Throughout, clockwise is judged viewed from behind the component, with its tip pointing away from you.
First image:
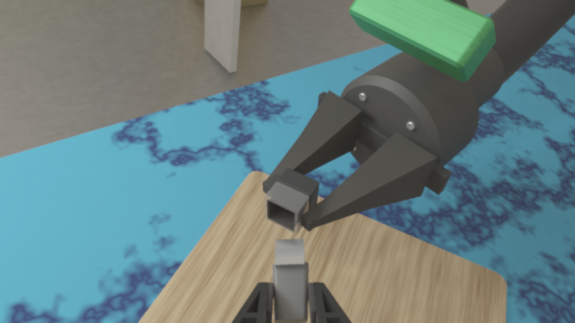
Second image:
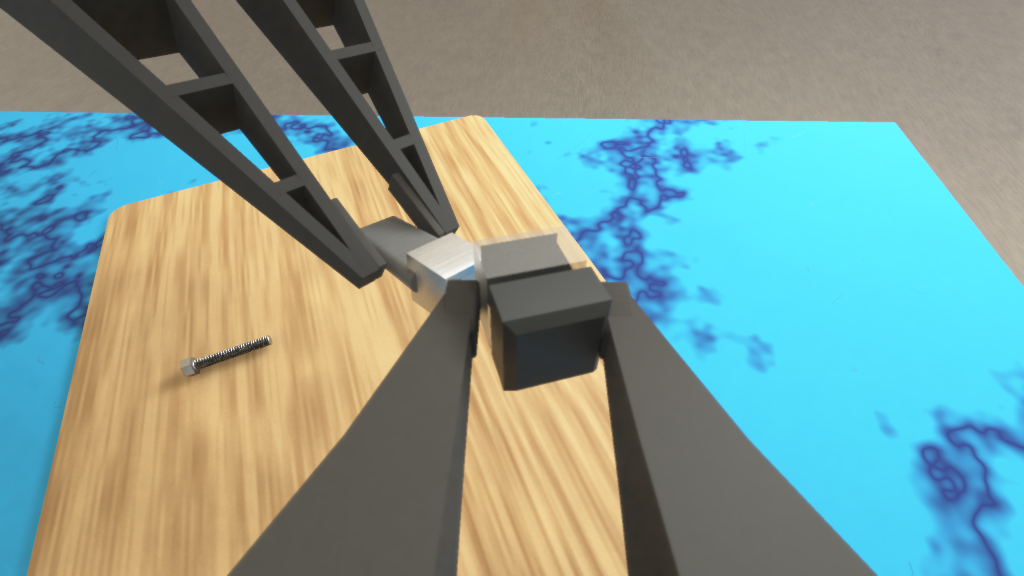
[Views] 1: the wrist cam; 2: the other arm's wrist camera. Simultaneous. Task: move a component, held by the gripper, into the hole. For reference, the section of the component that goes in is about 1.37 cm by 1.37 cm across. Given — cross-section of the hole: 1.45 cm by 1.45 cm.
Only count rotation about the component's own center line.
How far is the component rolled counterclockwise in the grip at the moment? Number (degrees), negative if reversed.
4
